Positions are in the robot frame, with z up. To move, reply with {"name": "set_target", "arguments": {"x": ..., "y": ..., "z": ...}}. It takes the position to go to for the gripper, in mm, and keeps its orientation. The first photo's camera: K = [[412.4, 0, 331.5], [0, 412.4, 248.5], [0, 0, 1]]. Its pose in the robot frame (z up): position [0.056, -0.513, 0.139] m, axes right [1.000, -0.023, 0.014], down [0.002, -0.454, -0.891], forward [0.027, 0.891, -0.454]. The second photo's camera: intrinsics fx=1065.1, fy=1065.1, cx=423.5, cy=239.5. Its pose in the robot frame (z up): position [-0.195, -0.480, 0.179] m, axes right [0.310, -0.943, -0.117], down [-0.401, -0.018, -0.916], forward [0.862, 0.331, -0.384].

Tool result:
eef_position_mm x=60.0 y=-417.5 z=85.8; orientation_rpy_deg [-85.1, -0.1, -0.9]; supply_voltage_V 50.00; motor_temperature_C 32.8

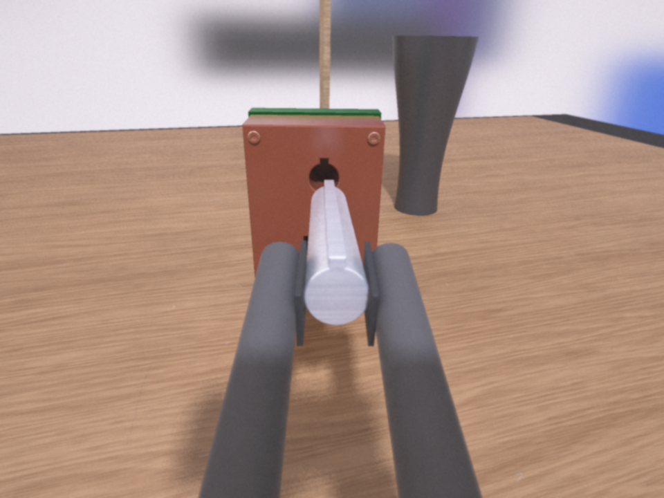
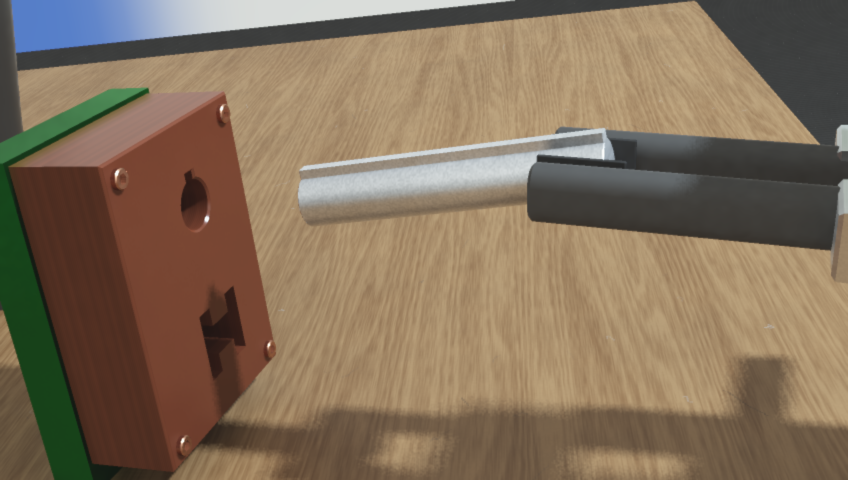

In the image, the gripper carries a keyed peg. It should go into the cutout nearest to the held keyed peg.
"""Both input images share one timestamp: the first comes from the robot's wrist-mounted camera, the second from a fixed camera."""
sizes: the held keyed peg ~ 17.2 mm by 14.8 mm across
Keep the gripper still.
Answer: {"name": "set_target", "arguments": {"x": 60.0, "y": -417.5, "z": 85.8}}

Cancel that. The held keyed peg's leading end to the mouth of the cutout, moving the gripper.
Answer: {"name": "set_target", "arguments": {"x": 58.2, "y": -381.4, "z": 85.1}}
